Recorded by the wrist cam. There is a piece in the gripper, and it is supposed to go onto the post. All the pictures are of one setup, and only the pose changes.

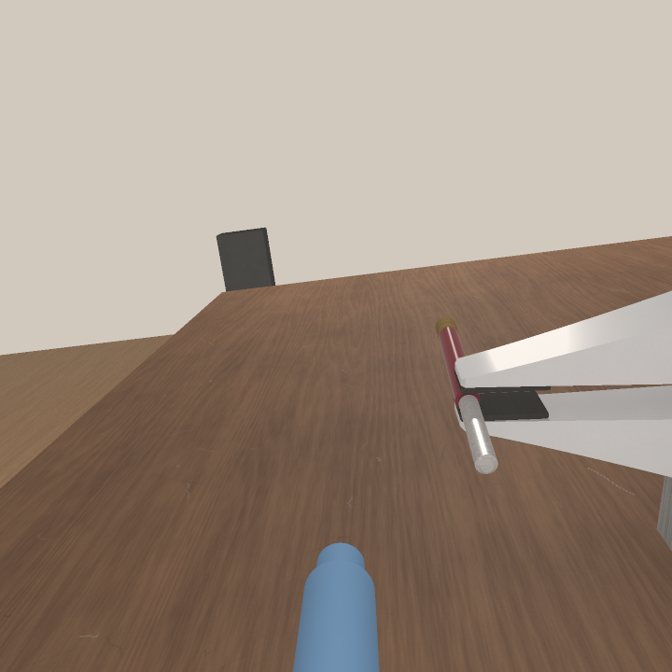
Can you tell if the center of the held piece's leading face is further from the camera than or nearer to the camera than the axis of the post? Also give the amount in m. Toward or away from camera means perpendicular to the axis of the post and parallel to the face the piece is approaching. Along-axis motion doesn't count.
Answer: Further, 0.0031 m
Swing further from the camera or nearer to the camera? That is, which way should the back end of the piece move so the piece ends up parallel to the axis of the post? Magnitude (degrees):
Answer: Further, 11°

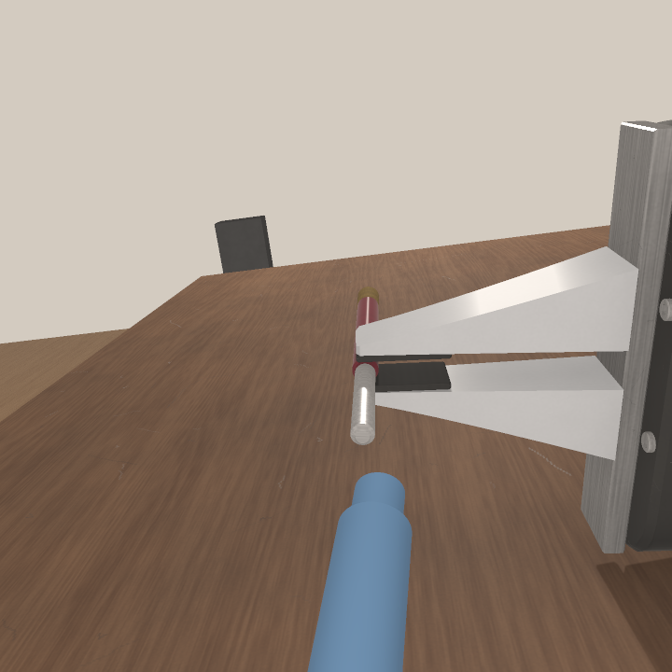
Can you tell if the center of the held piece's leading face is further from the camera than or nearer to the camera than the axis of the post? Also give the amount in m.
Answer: Further, 0.0019 m
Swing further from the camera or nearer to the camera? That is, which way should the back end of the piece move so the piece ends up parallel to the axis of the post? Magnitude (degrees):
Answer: Nearer, 6°

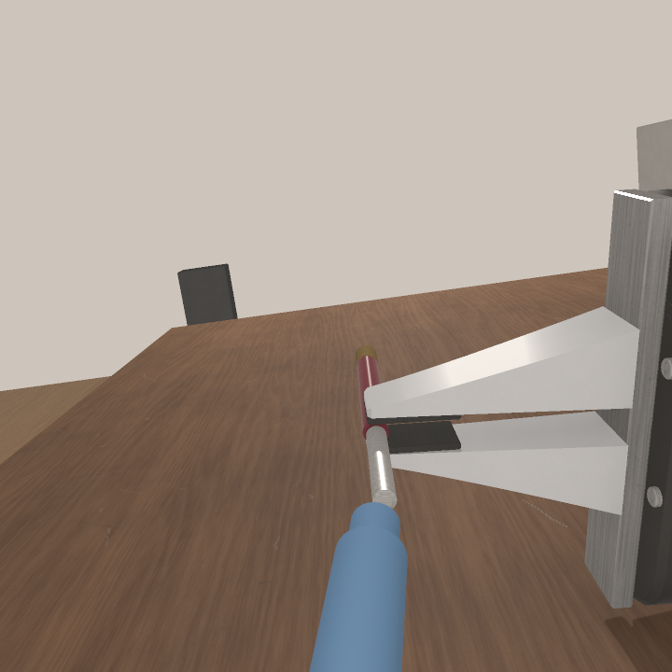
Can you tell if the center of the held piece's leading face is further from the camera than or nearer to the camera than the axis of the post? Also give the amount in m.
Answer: Nearer, 0.0030 m
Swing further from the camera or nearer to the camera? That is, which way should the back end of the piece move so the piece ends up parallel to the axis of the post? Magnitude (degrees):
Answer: Nearer, 1°

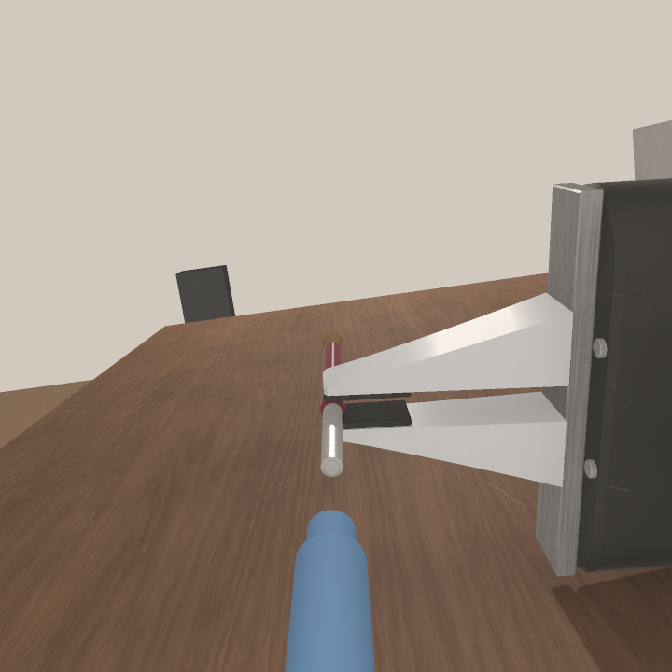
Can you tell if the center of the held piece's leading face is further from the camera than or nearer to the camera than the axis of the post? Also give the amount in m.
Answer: 0.0000 m
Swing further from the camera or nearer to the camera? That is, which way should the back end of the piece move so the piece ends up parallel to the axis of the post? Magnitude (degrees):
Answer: 0°

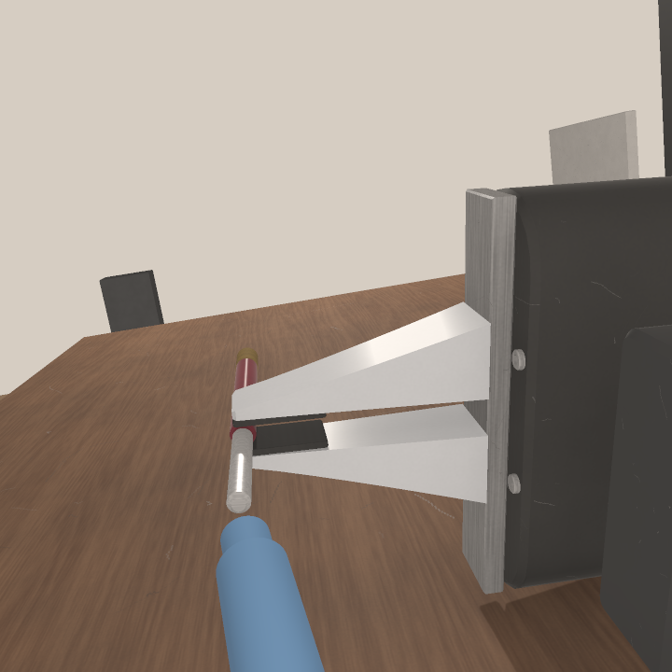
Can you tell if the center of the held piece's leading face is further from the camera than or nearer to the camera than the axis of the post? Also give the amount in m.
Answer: Nearer, 0.0006 m
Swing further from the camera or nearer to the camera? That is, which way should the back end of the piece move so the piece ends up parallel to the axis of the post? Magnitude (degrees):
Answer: Further, 1°
